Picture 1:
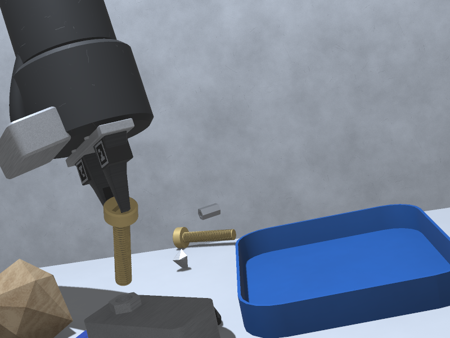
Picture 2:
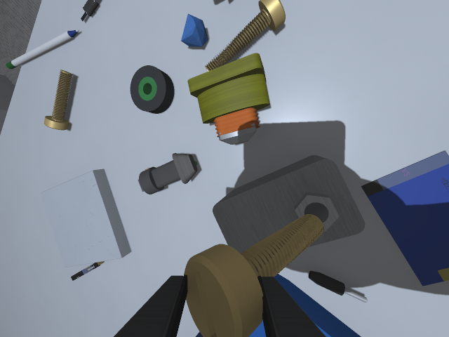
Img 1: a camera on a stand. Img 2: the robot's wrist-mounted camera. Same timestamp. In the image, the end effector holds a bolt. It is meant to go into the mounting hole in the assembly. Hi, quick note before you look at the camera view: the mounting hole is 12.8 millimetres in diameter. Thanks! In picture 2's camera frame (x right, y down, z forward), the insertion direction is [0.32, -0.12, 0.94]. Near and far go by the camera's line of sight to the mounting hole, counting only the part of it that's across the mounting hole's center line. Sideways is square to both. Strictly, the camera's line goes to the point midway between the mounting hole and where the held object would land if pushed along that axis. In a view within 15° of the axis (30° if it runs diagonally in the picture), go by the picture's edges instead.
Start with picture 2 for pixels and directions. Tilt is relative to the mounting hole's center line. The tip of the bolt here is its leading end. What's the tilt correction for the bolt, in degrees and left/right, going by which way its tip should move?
25° left
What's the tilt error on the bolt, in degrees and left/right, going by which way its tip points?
25° right
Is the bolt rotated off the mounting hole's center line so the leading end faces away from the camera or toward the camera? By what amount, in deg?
11° away
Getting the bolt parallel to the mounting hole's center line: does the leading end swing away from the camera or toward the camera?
toward
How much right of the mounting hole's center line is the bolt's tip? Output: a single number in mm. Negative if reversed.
-4.2
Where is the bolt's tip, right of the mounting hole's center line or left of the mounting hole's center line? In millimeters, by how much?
4.2 mm left
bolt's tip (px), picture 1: (123, 280)
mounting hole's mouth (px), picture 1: (124, 298)
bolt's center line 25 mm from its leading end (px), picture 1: (122, 254)
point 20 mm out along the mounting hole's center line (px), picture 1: (117, 273)
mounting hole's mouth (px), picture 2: (316, 213)
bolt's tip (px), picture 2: (311, 225)
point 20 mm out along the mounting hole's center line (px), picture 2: (322, 227)
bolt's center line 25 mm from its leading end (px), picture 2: (288, 242)
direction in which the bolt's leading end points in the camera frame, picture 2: [0.72, -0.07, 0.69]
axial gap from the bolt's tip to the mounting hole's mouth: 14.5 mm
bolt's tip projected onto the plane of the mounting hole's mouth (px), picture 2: (308, 215)
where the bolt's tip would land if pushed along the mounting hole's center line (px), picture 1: (128, 299)
